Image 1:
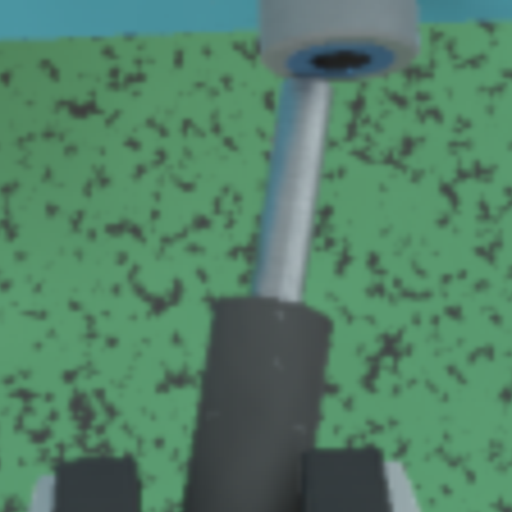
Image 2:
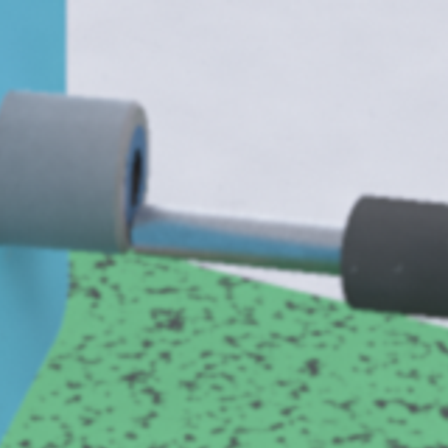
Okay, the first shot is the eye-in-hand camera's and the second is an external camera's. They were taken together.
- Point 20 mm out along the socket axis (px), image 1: (357, 332)
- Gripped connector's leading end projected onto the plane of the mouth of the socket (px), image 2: (129, 228)
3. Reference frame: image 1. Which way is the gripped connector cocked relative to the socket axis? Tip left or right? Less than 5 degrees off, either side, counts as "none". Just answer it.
Right
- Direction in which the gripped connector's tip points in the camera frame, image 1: [0.16, -0.88, 0.44]
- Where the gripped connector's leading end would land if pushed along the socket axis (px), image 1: (308, 74)
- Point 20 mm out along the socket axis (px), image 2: (398, 199)
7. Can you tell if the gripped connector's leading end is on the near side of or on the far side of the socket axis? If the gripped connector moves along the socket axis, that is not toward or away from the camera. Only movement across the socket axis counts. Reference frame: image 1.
Far side
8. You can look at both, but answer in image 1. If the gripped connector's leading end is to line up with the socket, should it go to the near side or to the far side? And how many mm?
3.1 mm to the near side
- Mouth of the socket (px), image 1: (340, 60)
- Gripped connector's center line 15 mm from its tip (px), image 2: (322, 248)
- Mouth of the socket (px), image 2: (135, 178)
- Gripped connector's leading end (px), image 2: (135, 229)
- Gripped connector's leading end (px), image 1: (309, 80)
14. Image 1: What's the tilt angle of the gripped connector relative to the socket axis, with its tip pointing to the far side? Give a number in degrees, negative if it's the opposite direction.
4
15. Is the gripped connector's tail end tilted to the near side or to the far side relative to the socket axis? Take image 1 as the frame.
Near side
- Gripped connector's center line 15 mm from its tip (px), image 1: (279, 273)
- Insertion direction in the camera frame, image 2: [-0.99, -0.08, 0.10]
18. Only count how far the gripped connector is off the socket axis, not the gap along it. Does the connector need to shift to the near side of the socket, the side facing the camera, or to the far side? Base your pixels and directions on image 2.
far
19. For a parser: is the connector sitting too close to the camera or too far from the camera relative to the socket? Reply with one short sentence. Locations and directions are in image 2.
It is too close to the camera.
